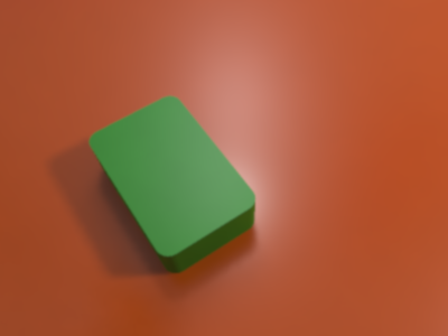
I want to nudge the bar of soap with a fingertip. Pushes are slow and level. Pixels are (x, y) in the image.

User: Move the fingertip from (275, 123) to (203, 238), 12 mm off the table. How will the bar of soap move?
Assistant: It slides, and turns clockwise by about 40° (seen from above).
